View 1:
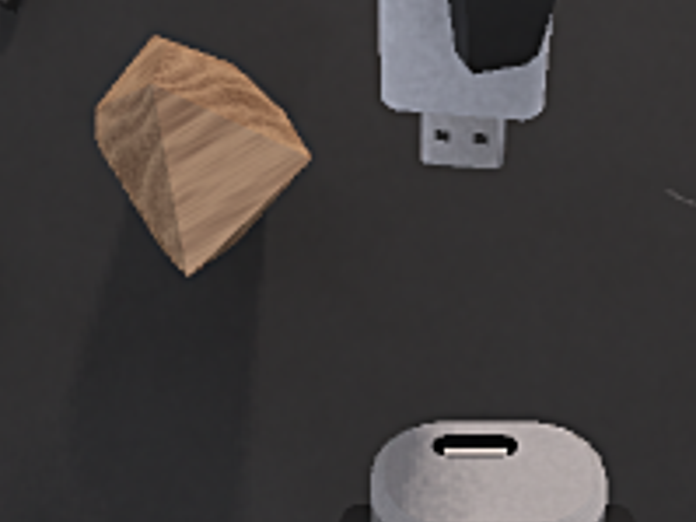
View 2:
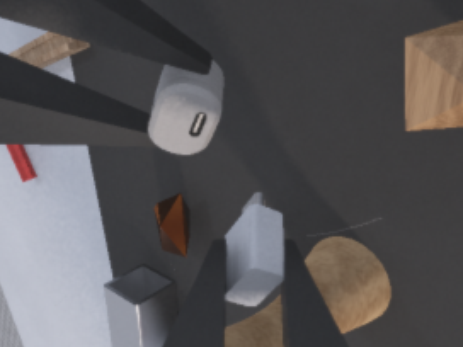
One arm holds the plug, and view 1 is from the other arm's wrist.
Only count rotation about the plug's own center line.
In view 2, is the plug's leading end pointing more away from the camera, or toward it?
Away
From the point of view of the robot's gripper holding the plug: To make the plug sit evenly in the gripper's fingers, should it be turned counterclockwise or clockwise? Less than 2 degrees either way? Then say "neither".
Counterclockwise
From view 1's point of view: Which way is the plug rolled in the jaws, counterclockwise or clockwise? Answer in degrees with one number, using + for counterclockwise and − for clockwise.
-26
